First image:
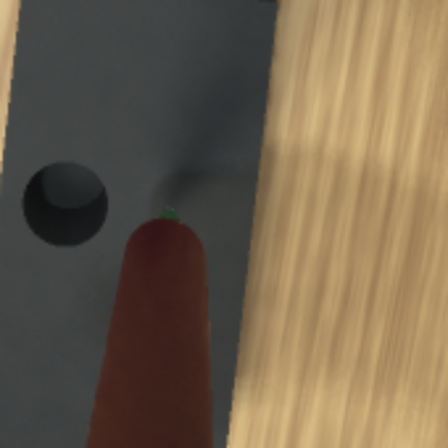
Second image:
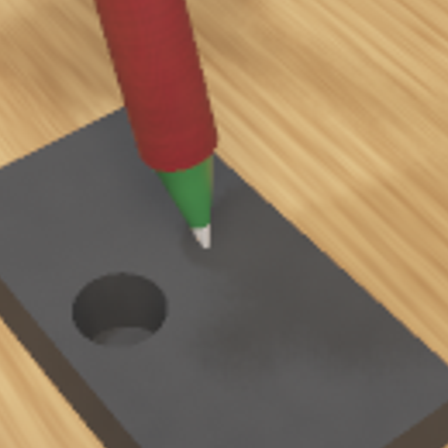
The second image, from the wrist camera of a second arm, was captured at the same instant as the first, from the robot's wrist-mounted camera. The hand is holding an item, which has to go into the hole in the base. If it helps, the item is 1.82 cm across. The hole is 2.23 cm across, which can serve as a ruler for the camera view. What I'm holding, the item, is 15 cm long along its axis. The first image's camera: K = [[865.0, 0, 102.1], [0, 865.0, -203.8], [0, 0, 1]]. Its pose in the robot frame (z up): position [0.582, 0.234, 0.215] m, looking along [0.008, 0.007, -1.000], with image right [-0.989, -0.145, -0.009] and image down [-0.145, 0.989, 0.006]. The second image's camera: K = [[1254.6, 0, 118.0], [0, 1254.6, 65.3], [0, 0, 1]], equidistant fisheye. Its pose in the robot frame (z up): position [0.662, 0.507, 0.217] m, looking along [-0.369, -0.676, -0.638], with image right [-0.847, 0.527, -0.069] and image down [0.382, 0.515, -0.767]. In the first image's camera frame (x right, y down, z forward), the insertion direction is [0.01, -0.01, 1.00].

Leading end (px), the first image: [169, 210]
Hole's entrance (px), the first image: [65, 204]
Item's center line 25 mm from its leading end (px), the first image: [166, 247]
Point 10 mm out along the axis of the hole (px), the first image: [63, 223]
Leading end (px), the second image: [205, 245]
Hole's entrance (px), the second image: [119, 309]
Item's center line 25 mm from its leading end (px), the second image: [185, 170]
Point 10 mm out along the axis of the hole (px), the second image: [116, 281]
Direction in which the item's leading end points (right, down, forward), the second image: [0.23, 0.78, 0.59]
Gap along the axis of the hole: 1.9 mm
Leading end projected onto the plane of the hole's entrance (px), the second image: [205, 250]
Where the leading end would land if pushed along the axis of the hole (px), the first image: [168, 206]
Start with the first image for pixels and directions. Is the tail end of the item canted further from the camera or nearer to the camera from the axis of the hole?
Nearer
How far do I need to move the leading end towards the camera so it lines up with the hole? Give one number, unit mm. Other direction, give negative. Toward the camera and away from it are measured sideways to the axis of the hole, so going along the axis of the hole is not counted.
0.9
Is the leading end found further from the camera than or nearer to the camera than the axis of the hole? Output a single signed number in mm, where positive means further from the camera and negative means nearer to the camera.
0.9
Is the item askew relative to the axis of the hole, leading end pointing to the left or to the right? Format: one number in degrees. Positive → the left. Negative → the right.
-5
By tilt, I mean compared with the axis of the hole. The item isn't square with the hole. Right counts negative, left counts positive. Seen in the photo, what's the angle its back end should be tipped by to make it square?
-5°
